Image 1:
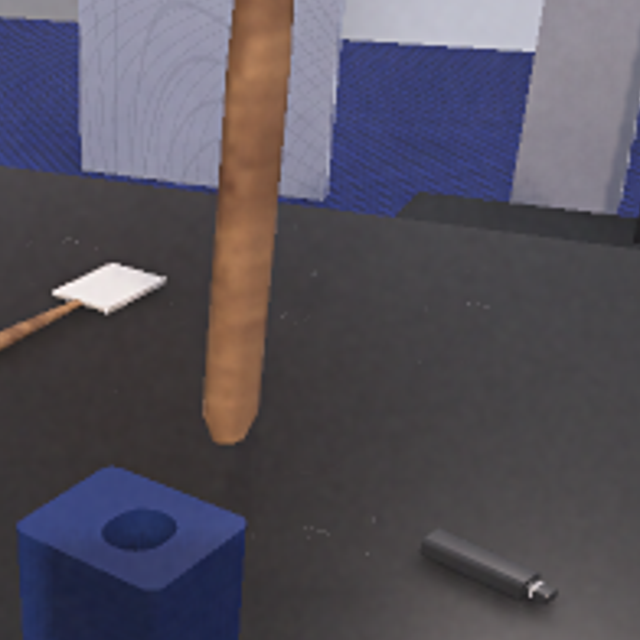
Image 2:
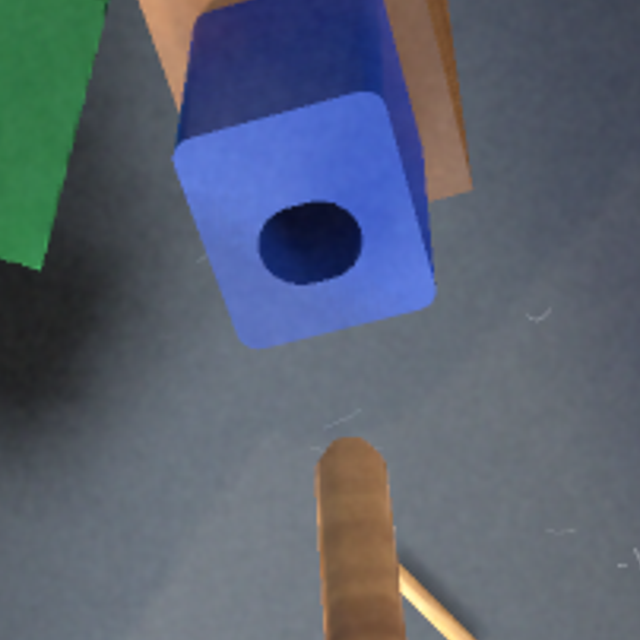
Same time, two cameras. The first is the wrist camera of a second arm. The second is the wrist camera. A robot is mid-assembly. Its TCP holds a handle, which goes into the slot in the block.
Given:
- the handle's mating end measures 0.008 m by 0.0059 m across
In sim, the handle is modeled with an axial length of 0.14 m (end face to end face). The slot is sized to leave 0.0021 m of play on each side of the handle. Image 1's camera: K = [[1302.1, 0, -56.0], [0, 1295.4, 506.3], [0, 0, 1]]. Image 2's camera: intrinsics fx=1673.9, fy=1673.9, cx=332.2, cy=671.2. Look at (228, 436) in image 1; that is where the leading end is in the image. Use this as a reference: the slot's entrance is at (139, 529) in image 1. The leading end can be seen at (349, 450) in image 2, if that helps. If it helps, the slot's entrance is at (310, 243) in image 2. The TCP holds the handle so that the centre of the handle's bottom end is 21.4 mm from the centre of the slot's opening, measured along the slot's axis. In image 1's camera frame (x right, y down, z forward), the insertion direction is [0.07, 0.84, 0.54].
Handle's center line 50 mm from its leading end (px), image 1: (258, 63)
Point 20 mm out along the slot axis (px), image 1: (140, 415)
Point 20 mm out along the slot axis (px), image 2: (308, 334)
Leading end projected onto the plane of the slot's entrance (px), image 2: (347, 348)
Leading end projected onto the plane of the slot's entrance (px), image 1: (221, 563)
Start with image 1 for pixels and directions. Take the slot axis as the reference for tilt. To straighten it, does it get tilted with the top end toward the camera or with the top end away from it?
Top toward
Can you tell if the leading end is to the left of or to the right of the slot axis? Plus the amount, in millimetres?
Right, 12.2 mm
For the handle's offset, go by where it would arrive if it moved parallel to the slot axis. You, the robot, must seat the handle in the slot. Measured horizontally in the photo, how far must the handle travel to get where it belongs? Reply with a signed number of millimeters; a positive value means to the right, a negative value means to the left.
-12.2 mm
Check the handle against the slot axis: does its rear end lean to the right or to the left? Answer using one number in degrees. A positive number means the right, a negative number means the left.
1
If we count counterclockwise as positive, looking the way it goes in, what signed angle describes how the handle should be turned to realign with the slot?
13°
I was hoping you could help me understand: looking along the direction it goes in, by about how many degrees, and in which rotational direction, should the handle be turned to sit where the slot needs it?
13° counterclockwise
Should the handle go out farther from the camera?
Yes
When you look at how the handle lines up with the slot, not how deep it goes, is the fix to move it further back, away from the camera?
Yes
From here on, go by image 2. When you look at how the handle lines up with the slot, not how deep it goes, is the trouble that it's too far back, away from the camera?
Yes
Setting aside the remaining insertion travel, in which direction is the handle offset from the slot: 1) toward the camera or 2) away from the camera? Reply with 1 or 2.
2
